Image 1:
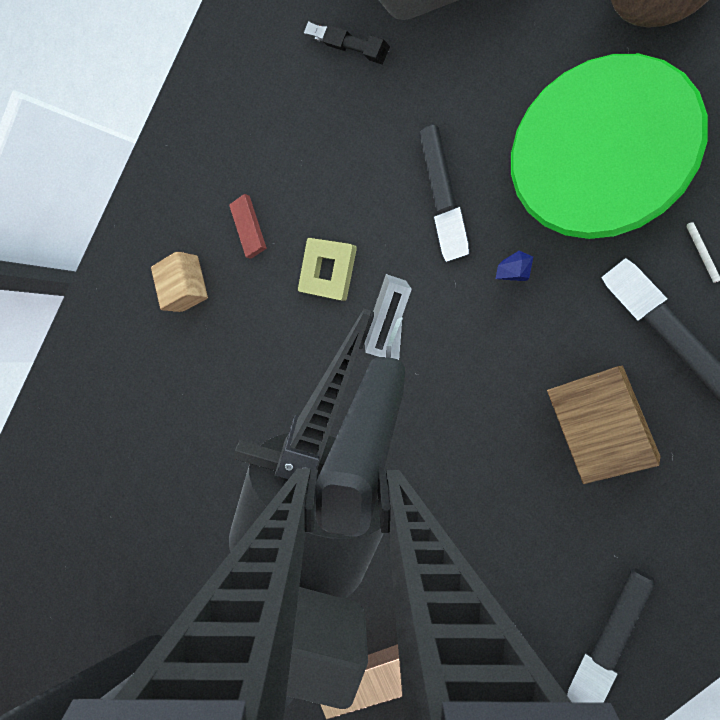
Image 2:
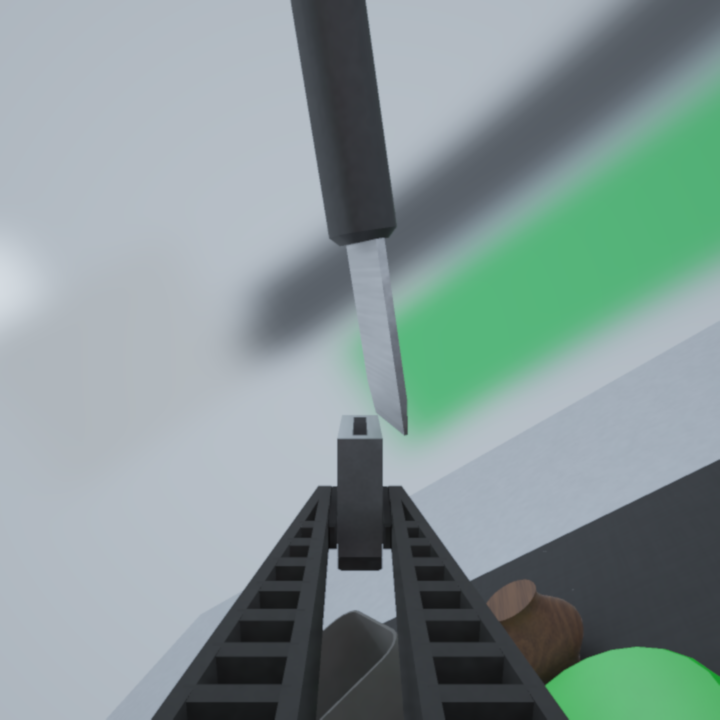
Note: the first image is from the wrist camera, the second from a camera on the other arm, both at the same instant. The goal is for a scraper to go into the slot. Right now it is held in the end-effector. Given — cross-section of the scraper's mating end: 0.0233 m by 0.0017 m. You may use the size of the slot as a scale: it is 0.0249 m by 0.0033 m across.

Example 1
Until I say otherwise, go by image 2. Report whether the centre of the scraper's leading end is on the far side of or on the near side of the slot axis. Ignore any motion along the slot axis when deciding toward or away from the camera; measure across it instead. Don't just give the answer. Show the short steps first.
Image 2: leading end at (390, 422), slot at (360, 425)
Image 1: leading end at (399, 340), slot at (388, 321)
Let g be the gap along the axis, d the offset away from image 2's camera, and s the offset to the right in image 2
s ≈ 7.1 mm
In image 2 it looks 0.6 mm out along the axis: 0.98 g + 0.18 d = 0.6
In image 1 it looks 9.1 mm out along the axis: 0.22 g - 0.78 d + 0.58 s = 9.1
Solving: g = 1.7 mm, d = -5.9 mm
Answer: near side
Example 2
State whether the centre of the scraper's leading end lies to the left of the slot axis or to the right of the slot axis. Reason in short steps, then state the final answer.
Leading end at (390, 422), slot at (360, 425)
Gap along the axis ≈ 1.6 mm
Pushed straight in, it lands at (390, 430)
Its miss has a component of 30.7 px right
Scale that way ≈ 4.32 px/mm
Offset = 30.7 / 4.32 = 7.1 mm
Answer: right
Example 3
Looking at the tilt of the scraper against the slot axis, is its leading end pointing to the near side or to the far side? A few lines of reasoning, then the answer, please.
If it were straight, the scraper would be seen about 80° from end-on
It's seen about 72° from end-on
Its back end leans 80 - 72 = 8° to the near side, so its leading end points to the far side
Answer: far side
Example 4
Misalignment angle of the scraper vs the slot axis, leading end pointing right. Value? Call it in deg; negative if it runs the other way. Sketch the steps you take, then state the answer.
Leading end at (390, 422)
50 mm back along its center line: (356, 195)
If it were straight, that would be at (391, 198)
The difference has a component of 34.9 px left
At about 4.66 px/mm, that's 34.9 / 4.66 = 7.5 mm
Its back end leans asin(7.5 / 50) = 9° that way, so its leading end points right
Answer: 9
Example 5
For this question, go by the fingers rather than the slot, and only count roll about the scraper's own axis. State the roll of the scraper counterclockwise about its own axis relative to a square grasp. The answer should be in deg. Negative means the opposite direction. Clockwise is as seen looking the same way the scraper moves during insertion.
-1
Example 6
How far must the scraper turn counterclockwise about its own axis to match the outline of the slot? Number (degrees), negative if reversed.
-15
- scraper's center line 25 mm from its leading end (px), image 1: (392, 362)
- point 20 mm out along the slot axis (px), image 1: (391, 332)
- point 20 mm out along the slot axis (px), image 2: (360, 341)
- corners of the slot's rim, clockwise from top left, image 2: (353, 416), (366, 416), (367, 435), (352, 435)
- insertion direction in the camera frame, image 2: [0.00, 1.00, 0.06]
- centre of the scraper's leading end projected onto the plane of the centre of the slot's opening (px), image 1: (399, 339)
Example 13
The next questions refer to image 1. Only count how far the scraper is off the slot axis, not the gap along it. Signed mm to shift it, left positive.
4.7 mm
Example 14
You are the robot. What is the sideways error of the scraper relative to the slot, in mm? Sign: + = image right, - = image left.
+4.7 mm
